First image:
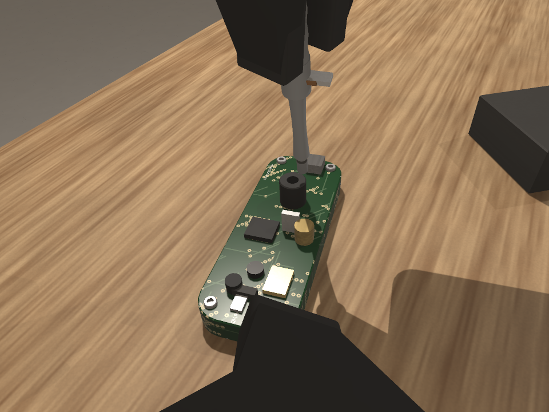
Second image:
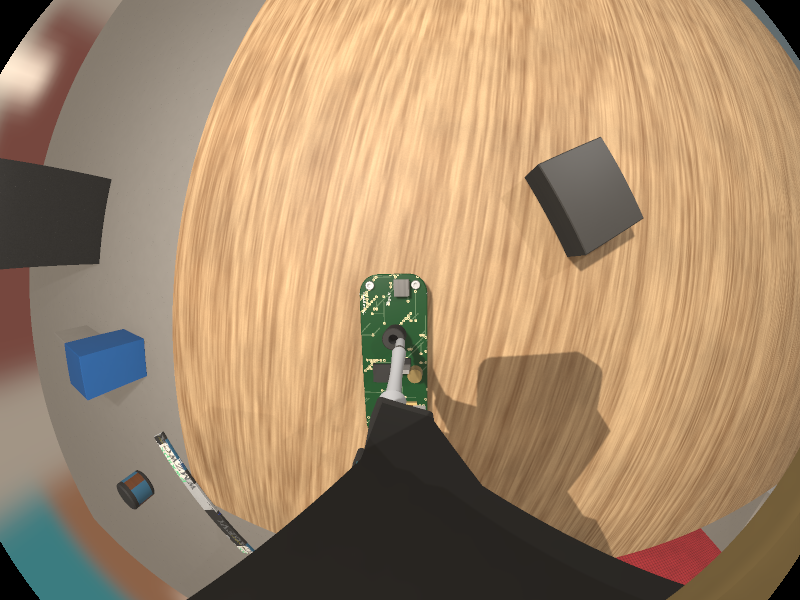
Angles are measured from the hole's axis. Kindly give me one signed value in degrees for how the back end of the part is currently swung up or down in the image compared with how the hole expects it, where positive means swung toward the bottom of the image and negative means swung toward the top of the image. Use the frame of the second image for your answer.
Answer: +15.7°

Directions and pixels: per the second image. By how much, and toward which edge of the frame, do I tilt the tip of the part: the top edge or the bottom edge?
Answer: 15.7° toward the bottom edge

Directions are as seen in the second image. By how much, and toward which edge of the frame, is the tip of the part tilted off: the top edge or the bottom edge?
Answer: 15.7° toward the top edge

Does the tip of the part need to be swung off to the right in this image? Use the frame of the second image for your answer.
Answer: Yes.

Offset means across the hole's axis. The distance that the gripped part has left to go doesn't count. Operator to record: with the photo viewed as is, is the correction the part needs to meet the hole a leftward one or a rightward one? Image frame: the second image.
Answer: Leftward

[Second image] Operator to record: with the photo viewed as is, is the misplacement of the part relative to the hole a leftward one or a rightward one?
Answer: Rightward

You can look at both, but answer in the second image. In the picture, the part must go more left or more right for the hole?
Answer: More left
